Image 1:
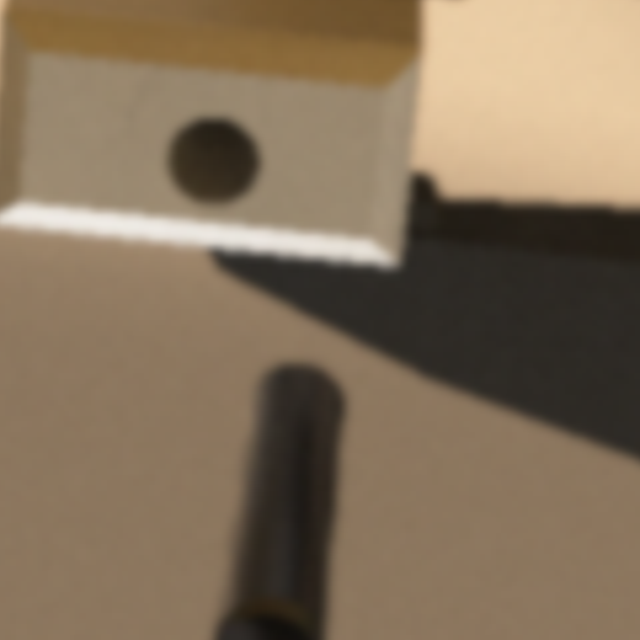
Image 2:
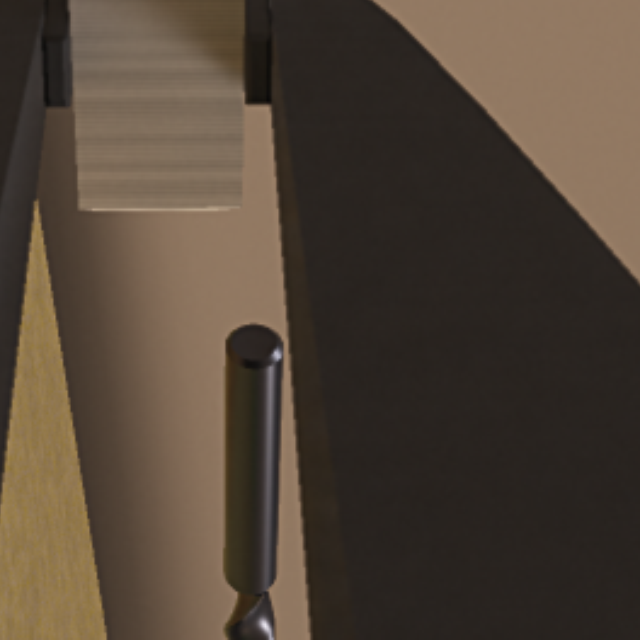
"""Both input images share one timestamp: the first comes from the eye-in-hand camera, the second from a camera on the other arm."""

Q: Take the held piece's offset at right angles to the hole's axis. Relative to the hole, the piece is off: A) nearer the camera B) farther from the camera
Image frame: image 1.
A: B
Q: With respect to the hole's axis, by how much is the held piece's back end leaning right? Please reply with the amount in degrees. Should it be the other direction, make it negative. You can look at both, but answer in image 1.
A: -1
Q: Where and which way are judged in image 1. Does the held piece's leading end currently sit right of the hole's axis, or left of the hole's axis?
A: Right
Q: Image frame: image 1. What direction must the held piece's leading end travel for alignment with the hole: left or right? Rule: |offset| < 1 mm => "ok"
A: Left
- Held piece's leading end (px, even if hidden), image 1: (297,403)
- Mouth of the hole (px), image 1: (213,161)
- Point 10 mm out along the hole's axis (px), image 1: (205,209)
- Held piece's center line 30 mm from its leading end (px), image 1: (274,604)
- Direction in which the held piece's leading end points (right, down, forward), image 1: [0.04, -0.39, 0.92]
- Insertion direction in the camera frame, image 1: [0.02, -0.40, 0.92]
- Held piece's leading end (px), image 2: (254,341)
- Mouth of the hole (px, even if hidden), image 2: (171,137)
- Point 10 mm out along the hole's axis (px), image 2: (172,213)
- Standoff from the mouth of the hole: 21.1 mm
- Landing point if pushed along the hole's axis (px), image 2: (256,183)
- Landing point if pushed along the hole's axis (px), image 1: (306,288)
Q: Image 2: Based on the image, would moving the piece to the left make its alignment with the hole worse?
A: No
